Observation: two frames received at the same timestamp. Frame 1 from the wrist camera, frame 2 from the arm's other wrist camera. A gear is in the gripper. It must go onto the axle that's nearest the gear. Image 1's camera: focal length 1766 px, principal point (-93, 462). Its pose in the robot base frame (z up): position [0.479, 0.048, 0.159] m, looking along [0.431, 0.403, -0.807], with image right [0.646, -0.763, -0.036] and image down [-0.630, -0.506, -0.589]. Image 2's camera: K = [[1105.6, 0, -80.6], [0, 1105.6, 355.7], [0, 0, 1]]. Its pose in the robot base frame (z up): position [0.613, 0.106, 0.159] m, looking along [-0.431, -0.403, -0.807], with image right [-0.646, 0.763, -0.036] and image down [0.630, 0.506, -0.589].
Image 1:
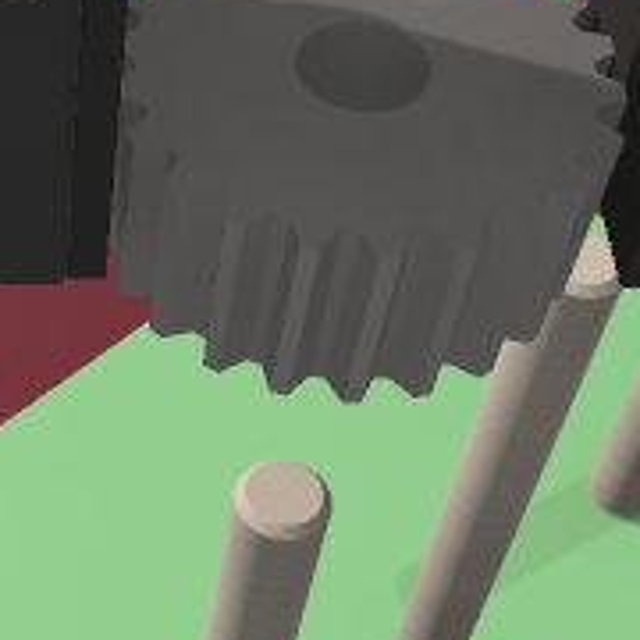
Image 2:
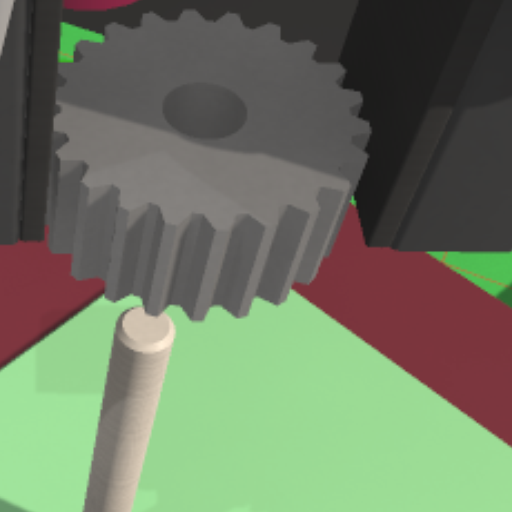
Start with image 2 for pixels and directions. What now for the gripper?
Shift the gear 1 mm left and 3 mm to the far side. Then guide it straight on.
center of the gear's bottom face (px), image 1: (328, 218)
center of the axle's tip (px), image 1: (284, 493)
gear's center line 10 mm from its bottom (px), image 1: (359, 83)
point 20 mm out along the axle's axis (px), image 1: (333, 288)
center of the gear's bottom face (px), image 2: (183, 205)
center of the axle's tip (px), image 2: (146, 325)
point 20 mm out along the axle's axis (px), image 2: (173, 194)
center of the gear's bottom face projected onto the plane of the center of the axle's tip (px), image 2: (150, 350)
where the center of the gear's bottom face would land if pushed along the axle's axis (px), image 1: (277, 450)

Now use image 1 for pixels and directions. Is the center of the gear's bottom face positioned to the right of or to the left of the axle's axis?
left
